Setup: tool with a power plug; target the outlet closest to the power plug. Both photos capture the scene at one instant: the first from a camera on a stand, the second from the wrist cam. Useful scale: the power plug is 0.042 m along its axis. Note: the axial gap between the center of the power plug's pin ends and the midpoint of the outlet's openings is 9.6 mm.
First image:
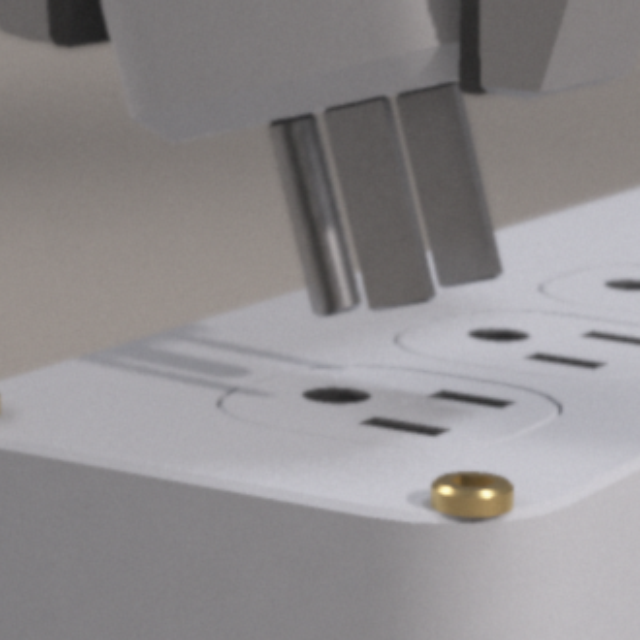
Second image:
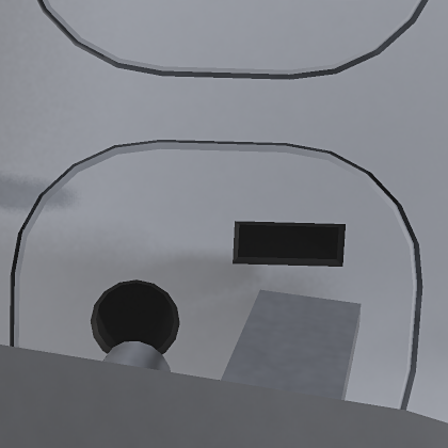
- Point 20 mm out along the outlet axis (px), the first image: (394, 190)
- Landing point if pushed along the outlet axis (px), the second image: (213, 323)
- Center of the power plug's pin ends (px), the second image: (225, 385)
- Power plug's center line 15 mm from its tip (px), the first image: (353, 141)
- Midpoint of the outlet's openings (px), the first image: (390, 404)
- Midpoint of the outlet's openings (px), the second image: (214, 324)
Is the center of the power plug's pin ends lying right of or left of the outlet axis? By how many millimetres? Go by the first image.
0 mm
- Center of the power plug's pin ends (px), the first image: (391, 303)
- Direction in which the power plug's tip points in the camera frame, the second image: [0.28, -0.16, 0.95]
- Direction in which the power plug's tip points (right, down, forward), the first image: [0.21, 0.95, 0.22]
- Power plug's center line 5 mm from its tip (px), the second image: (209, 422)
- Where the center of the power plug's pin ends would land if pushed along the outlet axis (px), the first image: (389, 404)
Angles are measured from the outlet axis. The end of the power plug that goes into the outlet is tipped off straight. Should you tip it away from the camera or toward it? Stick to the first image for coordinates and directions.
away
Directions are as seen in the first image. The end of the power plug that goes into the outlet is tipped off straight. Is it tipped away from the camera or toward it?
toward
